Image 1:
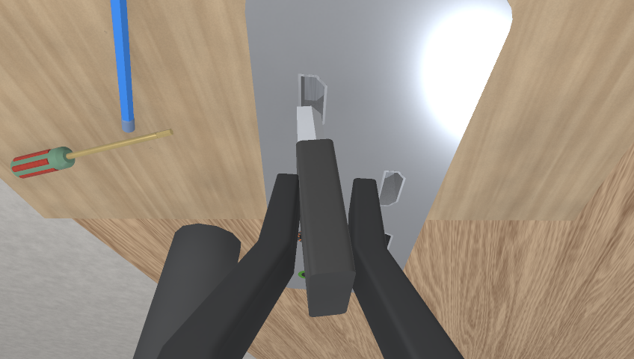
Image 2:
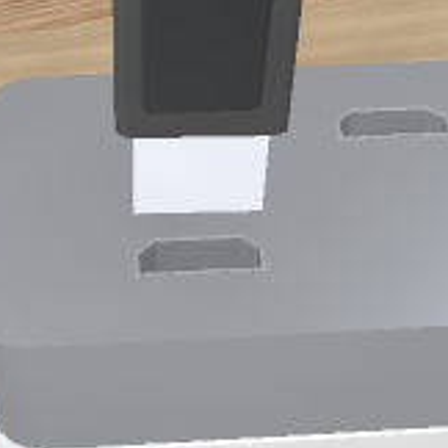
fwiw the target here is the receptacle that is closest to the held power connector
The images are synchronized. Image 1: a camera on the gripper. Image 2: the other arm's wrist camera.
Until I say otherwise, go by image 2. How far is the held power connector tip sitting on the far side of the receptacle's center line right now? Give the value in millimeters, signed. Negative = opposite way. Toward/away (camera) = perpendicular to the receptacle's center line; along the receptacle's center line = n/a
0

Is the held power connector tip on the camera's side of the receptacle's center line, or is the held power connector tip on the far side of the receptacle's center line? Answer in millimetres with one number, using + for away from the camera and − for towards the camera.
0

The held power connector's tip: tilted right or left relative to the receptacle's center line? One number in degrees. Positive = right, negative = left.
-1

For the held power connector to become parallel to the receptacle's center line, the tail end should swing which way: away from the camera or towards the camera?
towards

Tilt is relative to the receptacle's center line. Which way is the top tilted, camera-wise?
Away from the camera.
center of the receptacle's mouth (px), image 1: (312, 104)
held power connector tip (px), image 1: (308, 131)
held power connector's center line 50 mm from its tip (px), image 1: (328, 283)
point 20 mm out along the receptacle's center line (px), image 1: (307, 147)
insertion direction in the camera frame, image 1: [0.05, -0.78, 0.63]
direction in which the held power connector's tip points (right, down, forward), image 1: [-0.12, -0.80, 0.59]
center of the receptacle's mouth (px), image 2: (199, 255)
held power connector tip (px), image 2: (196, 201)
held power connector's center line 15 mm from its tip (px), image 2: (199, 125)
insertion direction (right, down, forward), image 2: [-0.01, 0.64, 0.77]
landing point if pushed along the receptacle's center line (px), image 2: (194, 255)
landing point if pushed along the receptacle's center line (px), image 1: (311, 102)

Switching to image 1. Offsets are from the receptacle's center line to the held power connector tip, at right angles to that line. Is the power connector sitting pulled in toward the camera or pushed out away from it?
Pulled in toward the camera, 1 mm.

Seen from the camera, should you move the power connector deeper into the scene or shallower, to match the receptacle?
Deeper

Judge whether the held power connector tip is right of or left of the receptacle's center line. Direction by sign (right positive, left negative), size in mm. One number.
0
